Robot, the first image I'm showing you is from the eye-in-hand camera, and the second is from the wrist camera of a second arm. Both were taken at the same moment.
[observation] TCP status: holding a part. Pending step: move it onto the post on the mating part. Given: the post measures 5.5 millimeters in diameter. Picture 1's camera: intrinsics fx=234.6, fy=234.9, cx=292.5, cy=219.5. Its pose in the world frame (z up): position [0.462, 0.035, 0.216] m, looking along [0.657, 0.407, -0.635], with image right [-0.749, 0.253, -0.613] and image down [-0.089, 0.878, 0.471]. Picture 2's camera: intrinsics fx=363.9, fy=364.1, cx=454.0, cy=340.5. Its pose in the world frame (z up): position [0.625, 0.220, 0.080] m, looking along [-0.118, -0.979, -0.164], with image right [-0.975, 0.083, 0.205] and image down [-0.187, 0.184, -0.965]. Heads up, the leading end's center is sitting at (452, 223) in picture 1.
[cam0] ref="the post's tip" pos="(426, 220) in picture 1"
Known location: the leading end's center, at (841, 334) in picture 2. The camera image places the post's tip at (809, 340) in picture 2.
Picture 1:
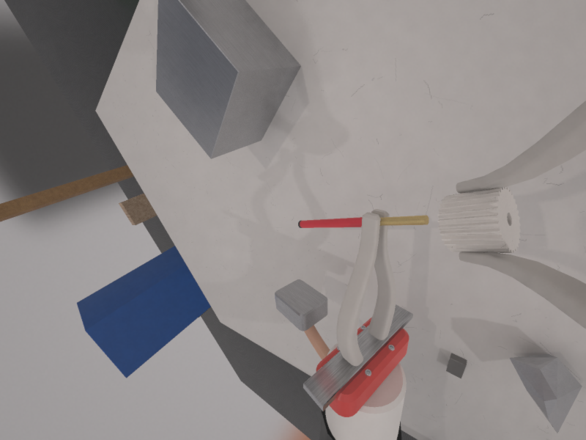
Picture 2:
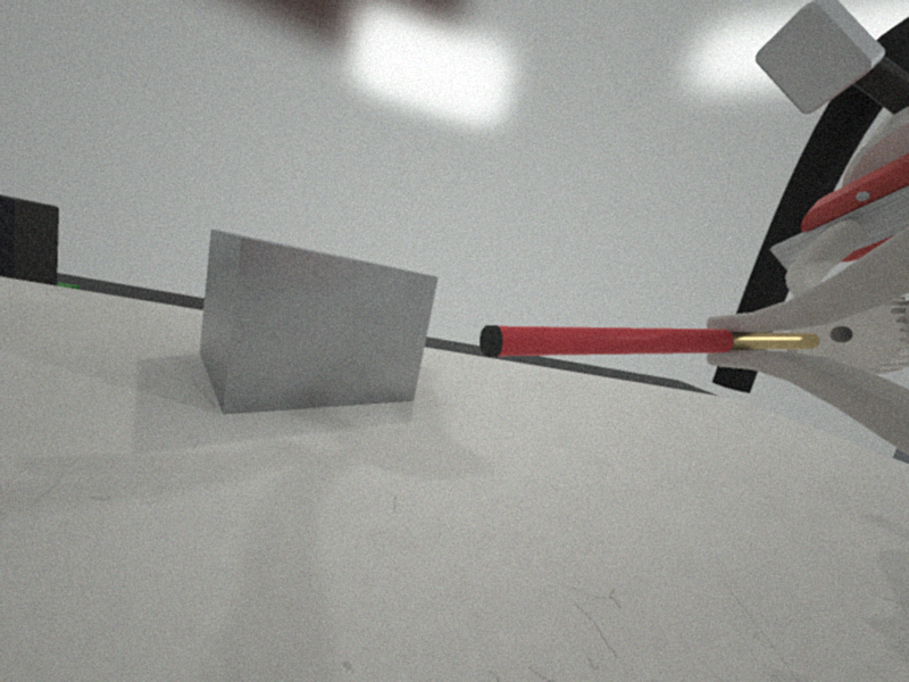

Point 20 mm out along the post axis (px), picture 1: (468, 218)
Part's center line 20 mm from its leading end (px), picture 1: (501, 219)
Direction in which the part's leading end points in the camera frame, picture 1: [-0.54, 0.09, 0.83]
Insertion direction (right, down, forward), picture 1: [-0.58, 0.04, 0.81]
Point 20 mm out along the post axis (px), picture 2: (846, 340)
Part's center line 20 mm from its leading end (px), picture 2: (870, 333)
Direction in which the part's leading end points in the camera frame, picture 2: [-0.93, 0.02, -0.36]
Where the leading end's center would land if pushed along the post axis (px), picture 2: (815, 334)
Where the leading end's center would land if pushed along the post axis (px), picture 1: (425, 223)

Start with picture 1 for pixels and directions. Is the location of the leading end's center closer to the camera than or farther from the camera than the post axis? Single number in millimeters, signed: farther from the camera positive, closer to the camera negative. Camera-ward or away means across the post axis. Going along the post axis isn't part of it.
-1.7

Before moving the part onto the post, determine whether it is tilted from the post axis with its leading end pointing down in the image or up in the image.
Down

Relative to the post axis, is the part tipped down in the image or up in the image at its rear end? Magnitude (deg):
Up, 3°

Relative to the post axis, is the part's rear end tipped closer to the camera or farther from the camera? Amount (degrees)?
Closer, 2°

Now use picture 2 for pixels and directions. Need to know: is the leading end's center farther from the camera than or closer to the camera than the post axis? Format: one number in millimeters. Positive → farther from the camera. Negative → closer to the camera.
-1.6
